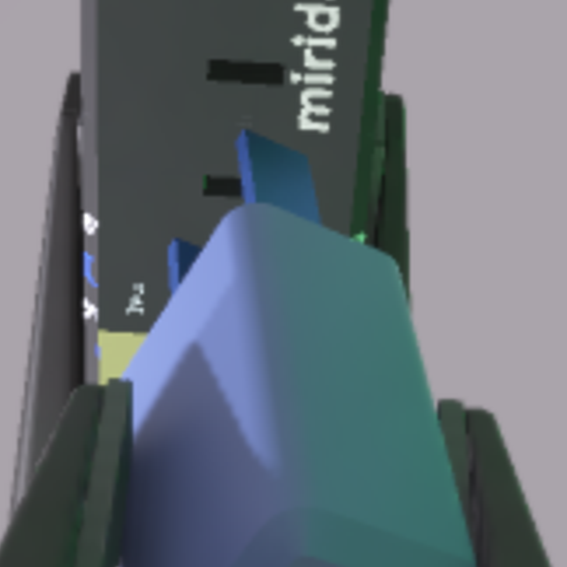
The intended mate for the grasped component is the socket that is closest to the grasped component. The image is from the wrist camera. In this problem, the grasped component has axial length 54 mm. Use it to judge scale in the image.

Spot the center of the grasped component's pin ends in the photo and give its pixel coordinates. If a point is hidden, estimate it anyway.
[236, 200]
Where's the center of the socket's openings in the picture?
[242, 131]
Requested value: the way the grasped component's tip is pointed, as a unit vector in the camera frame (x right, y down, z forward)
[-0.12, -0.60, 0.79]
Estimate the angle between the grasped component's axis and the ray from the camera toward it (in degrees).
34
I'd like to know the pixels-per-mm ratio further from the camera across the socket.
9.1
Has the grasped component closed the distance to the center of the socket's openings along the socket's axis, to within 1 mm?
no
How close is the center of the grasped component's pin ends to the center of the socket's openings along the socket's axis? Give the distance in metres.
0.0120 m
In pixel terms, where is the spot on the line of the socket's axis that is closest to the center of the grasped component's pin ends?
[236, 200]
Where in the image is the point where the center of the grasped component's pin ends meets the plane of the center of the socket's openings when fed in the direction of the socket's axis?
[242, 131]
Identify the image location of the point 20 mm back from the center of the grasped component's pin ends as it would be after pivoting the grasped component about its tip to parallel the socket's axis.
[222, 339]
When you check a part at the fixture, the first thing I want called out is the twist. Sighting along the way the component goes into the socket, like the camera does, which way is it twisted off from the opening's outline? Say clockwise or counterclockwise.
clockwise
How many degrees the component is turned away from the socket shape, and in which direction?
27° clockwise
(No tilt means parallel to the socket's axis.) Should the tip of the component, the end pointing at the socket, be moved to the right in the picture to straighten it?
Yes
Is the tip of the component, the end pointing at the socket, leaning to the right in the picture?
No
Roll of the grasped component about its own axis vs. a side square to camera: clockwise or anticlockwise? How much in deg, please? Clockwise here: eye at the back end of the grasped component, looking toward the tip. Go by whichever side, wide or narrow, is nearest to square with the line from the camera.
36° clockwise
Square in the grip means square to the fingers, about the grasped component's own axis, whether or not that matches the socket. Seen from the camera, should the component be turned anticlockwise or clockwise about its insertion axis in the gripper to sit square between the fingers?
Anticlockwise
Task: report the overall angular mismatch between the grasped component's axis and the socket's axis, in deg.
7
